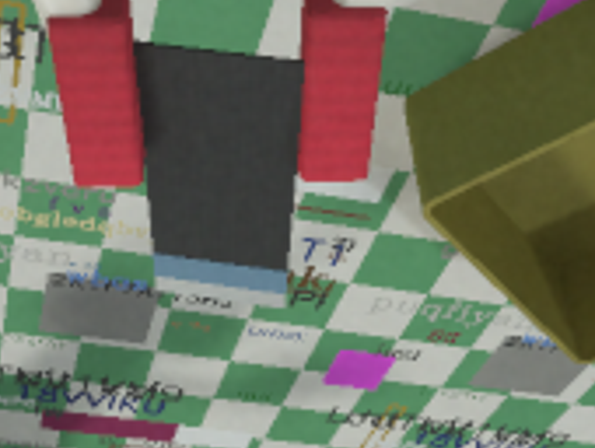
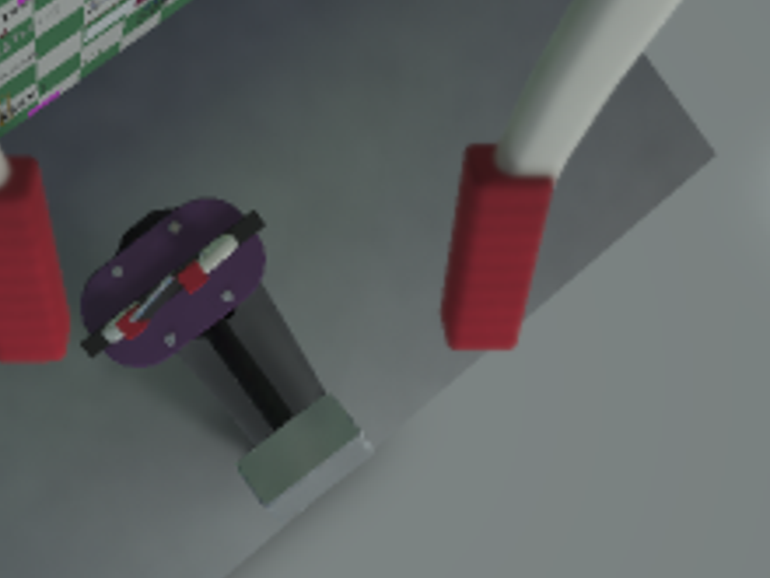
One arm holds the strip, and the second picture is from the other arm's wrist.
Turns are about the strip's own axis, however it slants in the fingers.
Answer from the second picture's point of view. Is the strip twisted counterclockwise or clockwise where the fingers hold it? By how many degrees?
Counterclockwise, 11°
